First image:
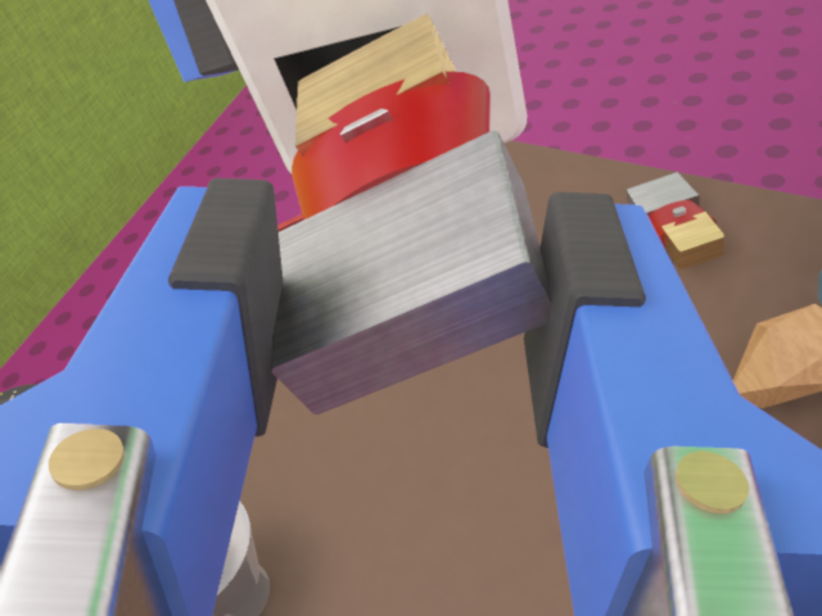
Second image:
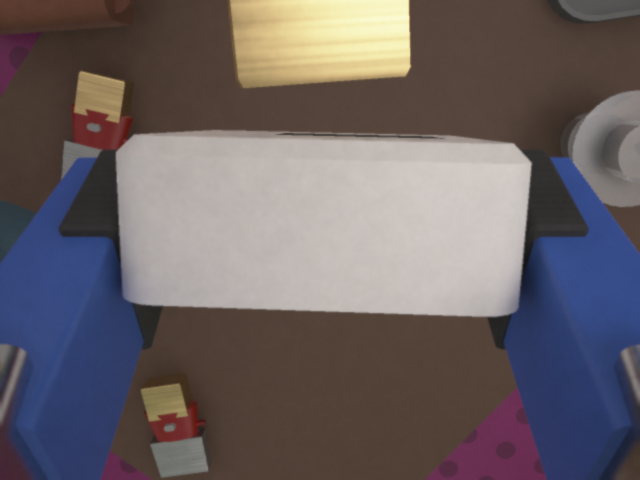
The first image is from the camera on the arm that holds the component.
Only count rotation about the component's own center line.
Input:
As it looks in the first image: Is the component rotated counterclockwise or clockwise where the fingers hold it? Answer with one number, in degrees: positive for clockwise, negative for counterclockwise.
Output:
-29
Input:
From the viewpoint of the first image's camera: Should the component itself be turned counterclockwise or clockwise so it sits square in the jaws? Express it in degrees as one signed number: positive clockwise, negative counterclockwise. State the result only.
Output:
29
